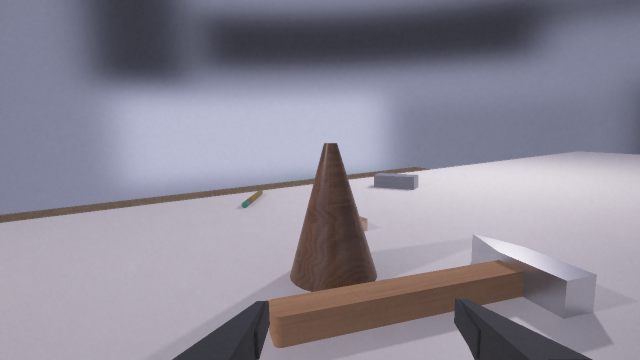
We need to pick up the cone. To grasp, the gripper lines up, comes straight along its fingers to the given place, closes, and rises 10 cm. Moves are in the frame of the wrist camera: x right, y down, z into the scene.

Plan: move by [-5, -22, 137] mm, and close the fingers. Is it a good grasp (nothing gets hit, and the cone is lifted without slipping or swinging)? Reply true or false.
false
